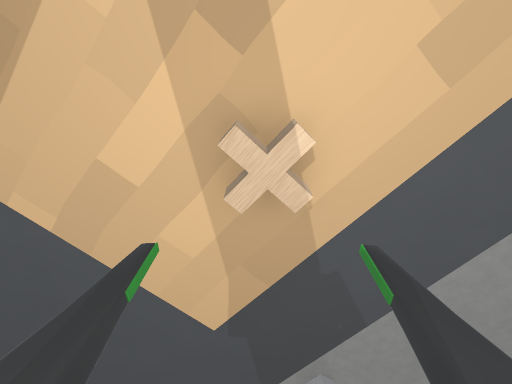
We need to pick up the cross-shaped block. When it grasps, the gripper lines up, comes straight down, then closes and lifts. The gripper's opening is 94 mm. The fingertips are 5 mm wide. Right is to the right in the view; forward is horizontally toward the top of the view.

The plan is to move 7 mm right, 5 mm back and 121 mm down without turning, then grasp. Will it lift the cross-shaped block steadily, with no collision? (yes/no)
yes
